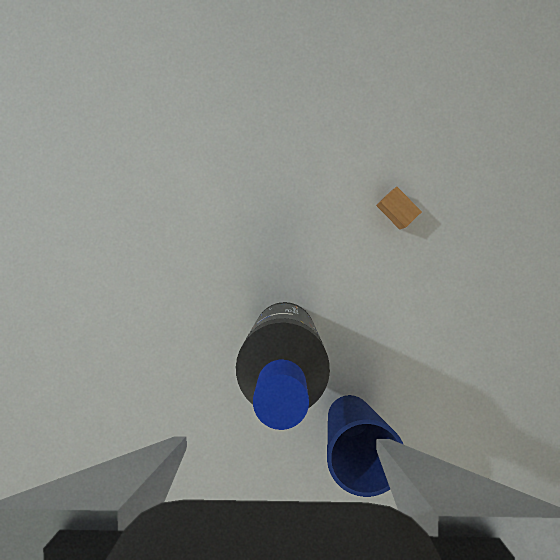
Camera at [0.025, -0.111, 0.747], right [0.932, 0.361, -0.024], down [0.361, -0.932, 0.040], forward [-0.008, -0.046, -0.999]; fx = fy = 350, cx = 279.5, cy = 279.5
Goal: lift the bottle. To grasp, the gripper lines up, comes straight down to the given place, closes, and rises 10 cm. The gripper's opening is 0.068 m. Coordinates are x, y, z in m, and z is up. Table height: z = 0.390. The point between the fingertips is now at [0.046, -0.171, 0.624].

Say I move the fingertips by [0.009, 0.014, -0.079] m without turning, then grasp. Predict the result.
A finger catches its edge, and pushes it aside.

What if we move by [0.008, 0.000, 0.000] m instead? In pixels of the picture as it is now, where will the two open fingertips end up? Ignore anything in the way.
[207, 450] and [397, 452]

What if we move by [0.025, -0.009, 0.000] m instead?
[242, 489] and [432, 491]

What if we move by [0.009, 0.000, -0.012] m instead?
[217, 436] and [391, 438]

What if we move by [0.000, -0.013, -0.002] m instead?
[175, 472] and [362, 474]
